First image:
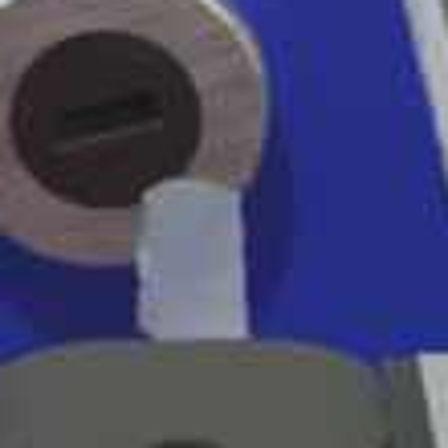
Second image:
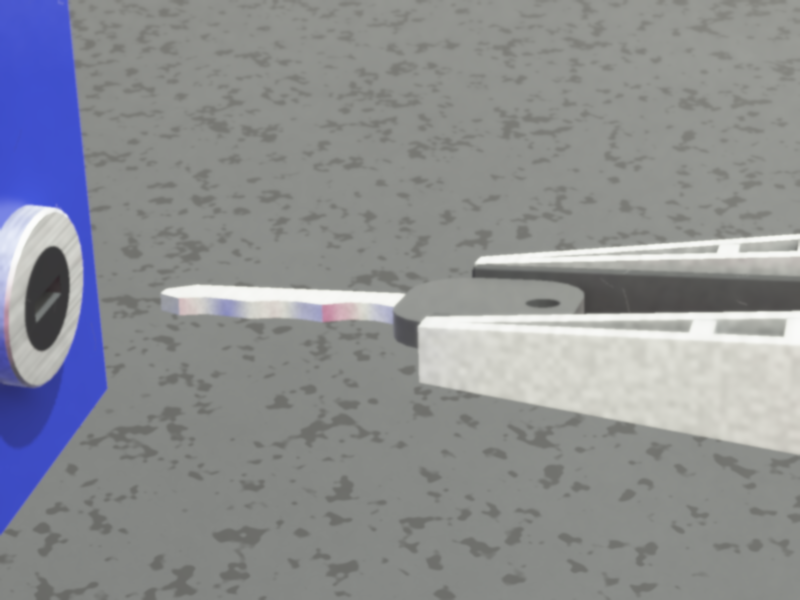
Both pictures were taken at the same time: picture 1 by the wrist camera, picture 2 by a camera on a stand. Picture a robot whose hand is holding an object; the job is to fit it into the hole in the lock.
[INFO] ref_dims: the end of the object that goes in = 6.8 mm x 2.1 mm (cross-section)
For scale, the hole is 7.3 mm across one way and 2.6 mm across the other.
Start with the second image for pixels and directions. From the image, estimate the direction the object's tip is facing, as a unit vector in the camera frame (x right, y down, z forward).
[-0.97, -0.04, 0.25]
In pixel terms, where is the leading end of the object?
[164, 299]
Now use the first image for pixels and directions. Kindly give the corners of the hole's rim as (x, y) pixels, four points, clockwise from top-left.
[47, 115], [154, 89], [164, 125], [57, 151]
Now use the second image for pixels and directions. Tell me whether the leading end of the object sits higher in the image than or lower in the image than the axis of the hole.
higher
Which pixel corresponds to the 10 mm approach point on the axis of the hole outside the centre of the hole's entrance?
[126, 308]
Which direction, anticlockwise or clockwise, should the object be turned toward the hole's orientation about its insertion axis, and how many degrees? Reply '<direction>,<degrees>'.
anticlockwise,14
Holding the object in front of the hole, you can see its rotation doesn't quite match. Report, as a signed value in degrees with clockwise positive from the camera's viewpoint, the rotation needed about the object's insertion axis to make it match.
-14 degrees
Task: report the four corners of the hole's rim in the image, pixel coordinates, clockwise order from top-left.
[58, 274], [61, 293], [36, 323], [33, 303]
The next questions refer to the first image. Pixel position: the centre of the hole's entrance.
[105, 120]
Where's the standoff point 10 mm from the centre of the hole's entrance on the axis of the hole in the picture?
[106, 179]
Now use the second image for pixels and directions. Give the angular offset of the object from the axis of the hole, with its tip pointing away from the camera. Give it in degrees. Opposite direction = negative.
3
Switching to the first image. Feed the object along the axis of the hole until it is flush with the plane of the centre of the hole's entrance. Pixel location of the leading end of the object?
[180, 117]
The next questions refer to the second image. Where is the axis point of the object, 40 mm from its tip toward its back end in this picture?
[489, 314]
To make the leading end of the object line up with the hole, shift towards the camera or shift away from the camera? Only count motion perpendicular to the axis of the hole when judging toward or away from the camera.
towards
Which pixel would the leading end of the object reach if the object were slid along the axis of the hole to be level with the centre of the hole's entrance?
[64, 287]
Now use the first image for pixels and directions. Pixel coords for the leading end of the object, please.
[185, 195]
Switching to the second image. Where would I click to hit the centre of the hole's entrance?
[47, 298]
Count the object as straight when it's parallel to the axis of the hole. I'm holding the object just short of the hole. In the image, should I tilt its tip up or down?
Up
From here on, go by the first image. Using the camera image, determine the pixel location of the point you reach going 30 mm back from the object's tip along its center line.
[185, 367]
